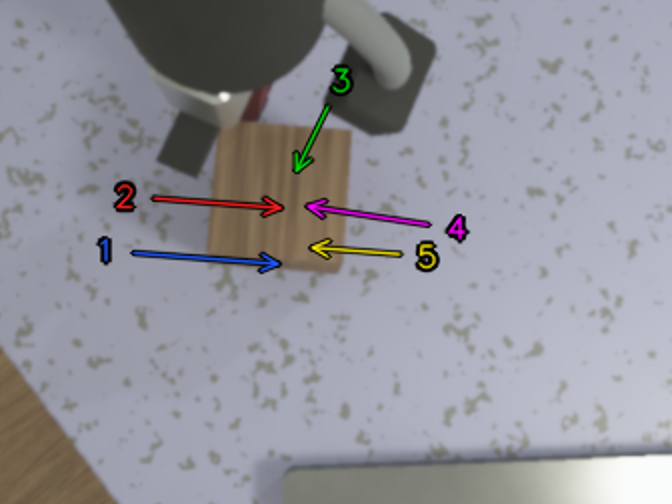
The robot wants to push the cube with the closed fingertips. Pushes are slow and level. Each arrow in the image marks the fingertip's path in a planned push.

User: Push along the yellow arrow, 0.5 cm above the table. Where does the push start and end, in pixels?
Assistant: From [400, 254] to [312, 247]

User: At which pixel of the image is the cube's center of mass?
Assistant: [282, 202]

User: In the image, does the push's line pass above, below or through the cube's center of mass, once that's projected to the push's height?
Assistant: Below it

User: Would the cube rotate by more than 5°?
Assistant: Yes.
